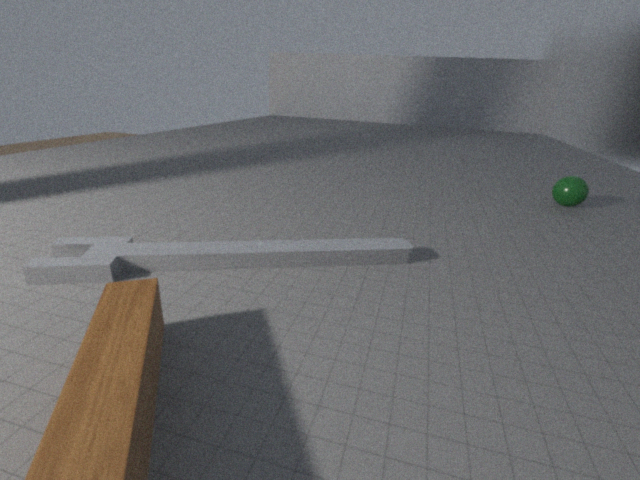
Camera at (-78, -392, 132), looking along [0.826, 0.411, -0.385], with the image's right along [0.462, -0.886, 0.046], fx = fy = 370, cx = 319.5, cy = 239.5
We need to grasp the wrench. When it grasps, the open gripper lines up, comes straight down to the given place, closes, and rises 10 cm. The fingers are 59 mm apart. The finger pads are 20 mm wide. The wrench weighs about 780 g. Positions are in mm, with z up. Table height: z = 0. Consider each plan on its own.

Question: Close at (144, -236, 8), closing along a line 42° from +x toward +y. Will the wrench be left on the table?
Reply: Yes.

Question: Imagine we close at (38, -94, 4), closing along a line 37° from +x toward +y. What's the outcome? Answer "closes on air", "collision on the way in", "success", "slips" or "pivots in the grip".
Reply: closes on air
